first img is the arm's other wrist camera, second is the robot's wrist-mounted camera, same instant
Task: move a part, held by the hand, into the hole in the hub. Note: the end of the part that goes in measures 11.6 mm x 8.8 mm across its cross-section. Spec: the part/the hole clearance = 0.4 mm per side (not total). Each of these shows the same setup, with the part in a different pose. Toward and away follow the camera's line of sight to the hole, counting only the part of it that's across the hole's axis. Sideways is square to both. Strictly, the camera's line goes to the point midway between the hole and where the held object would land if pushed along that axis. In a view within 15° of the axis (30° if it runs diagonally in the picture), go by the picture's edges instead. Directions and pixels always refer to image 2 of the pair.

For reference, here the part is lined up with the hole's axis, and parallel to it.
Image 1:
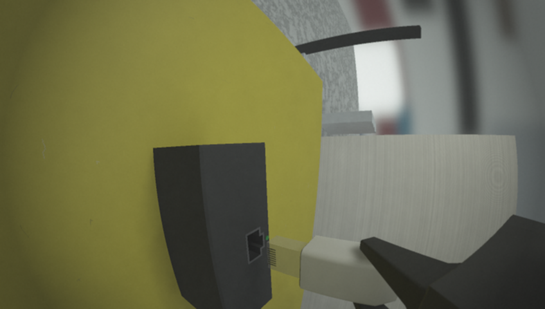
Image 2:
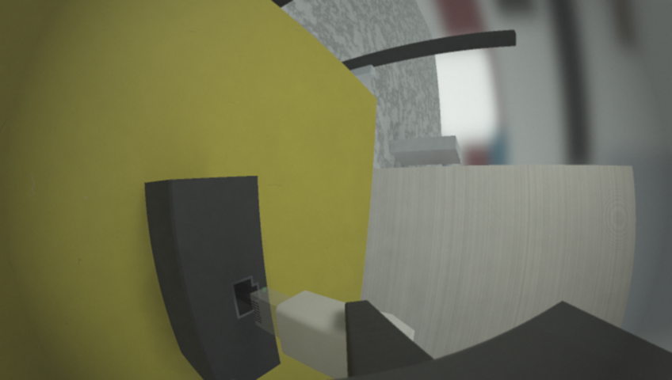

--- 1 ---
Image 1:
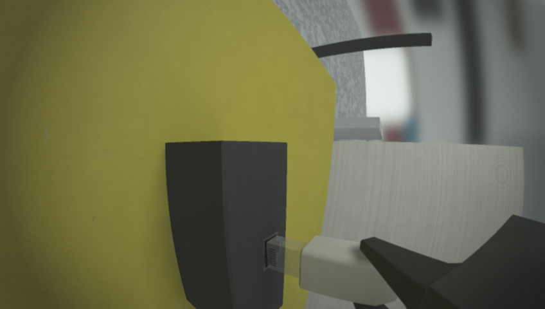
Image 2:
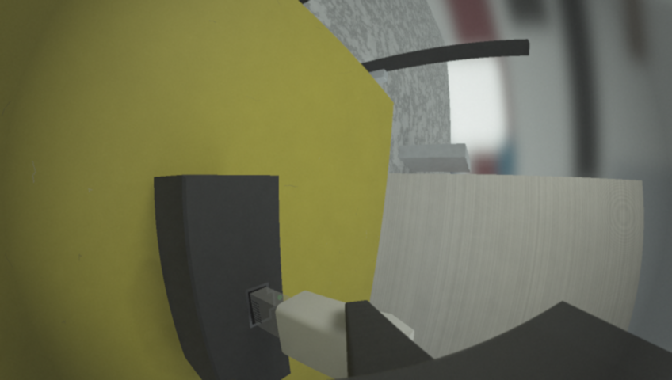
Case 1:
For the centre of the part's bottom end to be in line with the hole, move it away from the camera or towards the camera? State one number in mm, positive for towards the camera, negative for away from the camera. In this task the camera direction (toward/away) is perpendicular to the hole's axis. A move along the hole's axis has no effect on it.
0.2
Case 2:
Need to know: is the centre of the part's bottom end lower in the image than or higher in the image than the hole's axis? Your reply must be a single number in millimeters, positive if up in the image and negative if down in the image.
0.1
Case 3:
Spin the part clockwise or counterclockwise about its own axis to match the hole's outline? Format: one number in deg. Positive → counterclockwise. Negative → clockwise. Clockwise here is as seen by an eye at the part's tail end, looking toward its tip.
-2
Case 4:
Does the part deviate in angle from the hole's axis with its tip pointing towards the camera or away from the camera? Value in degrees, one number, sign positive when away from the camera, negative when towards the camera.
0
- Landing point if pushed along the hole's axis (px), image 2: [259, 305]
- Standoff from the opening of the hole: 0.4 mm

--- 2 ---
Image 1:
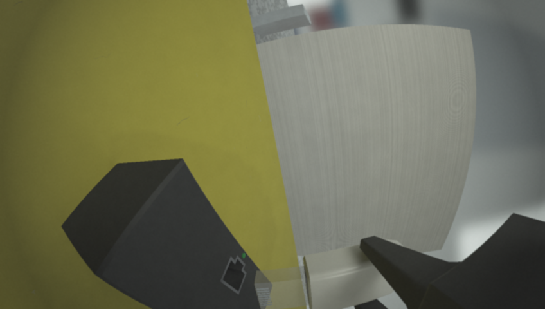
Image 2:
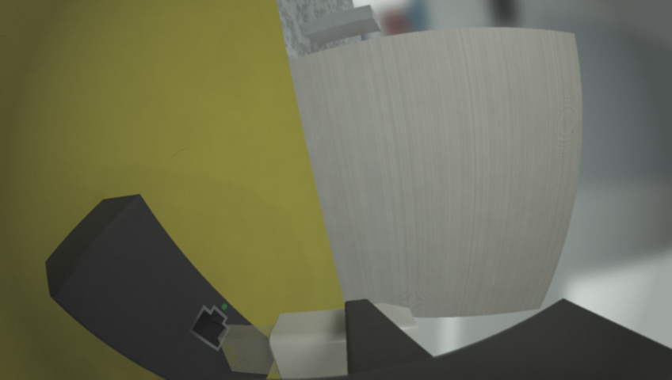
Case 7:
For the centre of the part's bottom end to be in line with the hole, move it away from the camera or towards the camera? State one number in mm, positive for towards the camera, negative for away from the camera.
-0.4
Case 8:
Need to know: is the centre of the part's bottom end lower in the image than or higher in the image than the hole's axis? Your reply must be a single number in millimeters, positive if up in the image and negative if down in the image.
-2.9
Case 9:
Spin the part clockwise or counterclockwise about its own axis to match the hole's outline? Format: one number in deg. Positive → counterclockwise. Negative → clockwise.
33
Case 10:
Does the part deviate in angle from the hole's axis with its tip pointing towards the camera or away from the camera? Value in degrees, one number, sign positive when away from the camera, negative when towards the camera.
-10
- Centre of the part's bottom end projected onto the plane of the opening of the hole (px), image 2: [206, 337]
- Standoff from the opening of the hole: 9.6 mm
